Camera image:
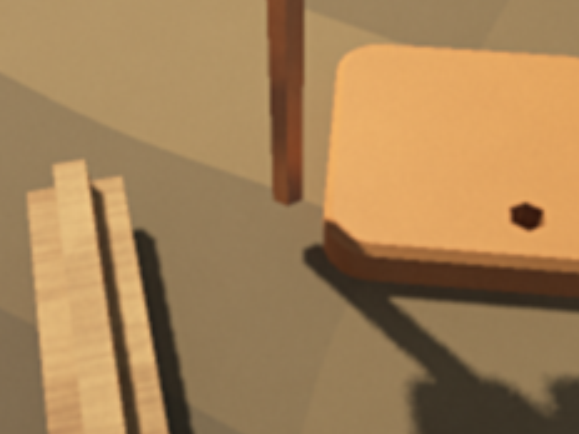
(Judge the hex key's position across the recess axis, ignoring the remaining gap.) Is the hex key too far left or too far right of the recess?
left

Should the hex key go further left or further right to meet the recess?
right

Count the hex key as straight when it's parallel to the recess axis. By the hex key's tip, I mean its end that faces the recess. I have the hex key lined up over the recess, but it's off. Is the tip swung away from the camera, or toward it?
Away from the camera.
